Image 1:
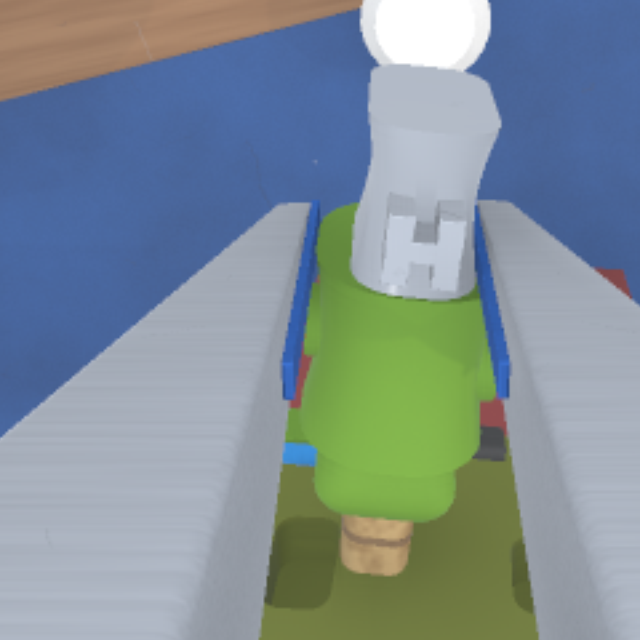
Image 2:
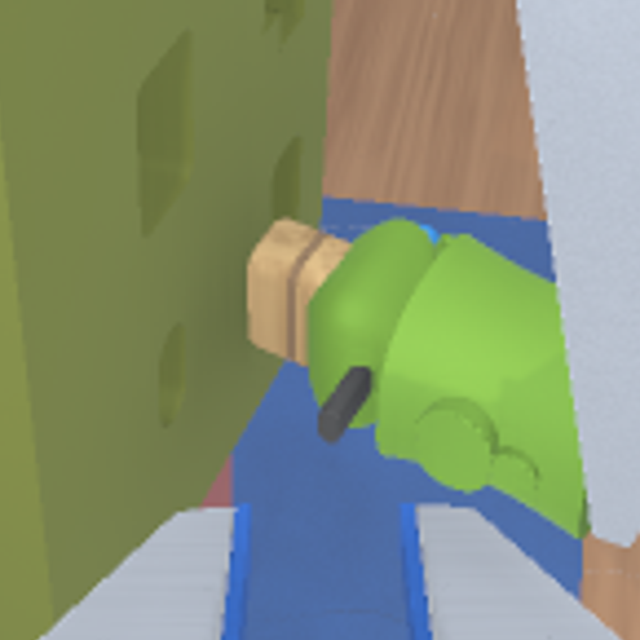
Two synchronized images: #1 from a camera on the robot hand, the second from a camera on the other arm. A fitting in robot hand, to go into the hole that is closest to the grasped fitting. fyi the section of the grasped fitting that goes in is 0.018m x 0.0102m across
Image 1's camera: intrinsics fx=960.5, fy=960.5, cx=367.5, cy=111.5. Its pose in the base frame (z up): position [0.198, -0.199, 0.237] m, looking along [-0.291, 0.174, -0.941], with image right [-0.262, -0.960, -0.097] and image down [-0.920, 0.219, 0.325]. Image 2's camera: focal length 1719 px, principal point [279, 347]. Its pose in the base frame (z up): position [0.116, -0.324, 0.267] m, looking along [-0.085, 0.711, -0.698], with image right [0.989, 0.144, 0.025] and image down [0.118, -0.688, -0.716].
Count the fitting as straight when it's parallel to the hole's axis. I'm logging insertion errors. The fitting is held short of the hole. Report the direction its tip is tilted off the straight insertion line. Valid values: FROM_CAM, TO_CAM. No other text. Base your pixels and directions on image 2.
FROM_CAM
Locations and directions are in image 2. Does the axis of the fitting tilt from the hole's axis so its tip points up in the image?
yes
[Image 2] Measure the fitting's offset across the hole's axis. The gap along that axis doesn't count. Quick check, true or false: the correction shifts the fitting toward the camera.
False
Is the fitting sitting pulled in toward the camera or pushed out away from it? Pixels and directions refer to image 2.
Pulled in toward the camera, 4.5 mm.
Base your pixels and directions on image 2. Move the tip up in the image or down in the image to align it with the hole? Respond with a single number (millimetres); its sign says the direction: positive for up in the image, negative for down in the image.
+10.7
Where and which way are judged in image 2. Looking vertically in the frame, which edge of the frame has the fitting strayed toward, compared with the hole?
The bottom edge
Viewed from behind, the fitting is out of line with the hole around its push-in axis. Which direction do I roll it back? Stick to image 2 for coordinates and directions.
Clockwise
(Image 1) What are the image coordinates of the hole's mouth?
[302, 560]
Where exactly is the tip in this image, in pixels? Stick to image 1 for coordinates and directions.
[373, 531]
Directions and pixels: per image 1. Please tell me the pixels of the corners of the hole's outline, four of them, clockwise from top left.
[279, 515], [343, 518], [327, 611], [256, 606]
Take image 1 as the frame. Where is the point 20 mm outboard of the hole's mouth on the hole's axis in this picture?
[296, 451]
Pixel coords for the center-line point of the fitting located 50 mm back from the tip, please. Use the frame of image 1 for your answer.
[412, 243]
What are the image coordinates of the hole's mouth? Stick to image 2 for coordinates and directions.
[285, 201]
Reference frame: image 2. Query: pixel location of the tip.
[267, 281]
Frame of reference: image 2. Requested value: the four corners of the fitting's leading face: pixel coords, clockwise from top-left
[285, 210], [285, 302], [249, 349], [246, 257]
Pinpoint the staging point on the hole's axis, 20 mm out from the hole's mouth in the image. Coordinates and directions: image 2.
[429, 241]
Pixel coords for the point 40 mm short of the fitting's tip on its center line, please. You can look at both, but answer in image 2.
[552, 396]
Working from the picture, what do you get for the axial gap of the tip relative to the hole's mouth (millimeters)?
1.9 mm
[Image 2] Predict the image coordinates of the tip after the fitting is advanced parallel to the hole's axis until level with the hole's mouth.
[253, 277]
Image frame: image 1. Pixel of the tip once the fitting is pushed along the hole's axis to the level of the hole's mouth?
[374, 540]
